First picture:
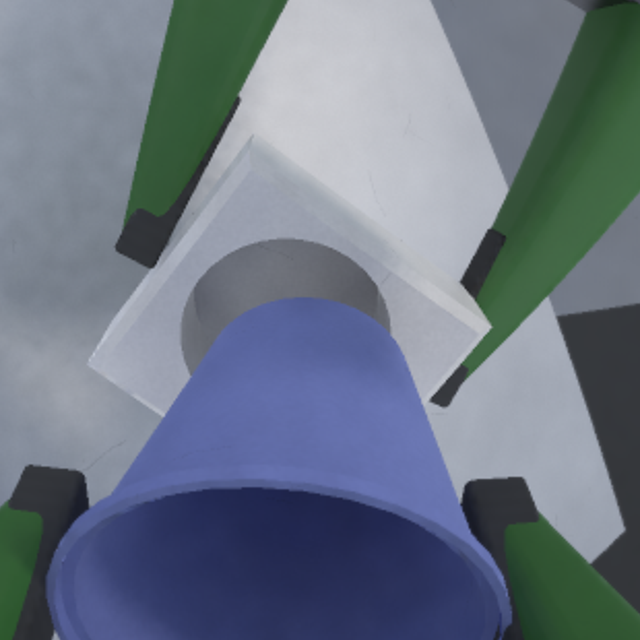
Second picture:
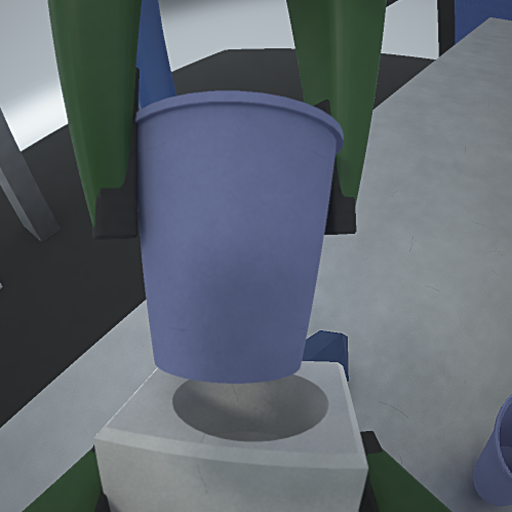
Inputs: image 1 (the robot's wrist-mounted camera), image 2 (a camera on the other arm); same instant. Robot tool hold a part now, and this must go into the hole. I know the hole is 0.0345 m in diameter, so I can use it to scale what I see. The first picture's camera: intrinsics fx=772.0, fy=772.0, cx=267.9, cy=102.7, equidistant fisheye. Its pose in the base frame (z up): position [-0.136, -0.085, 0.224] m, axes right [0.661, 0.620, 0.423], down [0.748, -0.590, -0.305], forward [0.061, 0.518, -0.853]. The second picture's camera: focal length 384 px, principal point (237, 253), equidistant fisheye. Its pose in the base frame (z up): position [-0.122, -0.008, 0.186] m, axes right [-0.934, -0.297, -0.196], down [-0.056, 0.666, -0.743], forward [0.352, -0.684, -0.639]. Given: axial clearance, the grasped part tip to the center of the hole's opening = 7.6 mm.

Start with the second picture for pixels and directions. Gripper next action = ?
Swing the part's back end 8.7° toward the camera, pivoting on its leading end. Move the part 5.3 mm right and 2.9 mm toward the camera. Then push it straight in.
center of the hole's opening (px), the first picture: (285, 339)
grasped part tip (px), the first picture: (306, 387)
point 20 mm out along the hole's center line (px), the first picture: (285, 395)
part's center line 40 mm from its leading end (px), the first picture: (282, 575)
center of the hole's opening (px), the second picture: (250, 398)
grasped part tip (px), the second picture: (227, 362)
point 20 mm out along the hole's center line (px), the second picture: (253, 312)
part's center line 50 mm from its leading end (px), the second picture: (234, 139)
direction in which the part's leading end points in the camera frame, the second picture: [-0.03, 1.00, -0.04]
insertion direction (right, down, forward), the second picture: [-0.02, 0.99, 0.12]
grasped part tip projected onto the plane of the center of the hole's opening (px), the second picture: (227, 391)
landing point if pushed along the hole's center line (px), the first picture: (305, 367)
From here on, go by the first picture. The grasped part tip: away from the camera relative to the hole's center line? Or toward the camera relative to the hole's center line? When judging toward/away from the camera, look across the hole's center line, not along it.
away
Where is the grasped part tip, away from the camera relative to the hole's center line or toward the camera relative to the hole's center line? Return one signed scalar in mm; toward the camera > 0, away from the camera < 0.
-5.2
